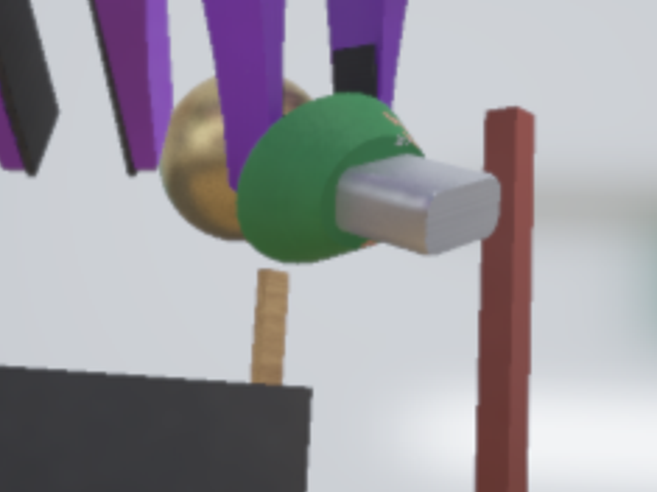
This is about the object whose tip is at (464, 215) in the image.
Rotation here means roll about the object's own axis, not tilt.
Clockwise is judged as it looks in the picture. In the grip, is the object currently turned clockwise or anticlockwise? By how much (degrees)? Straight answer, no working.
12 degrees anticlockwise
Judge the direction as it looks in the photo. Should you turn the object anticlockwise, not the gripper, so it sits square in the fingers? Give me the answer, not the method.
No
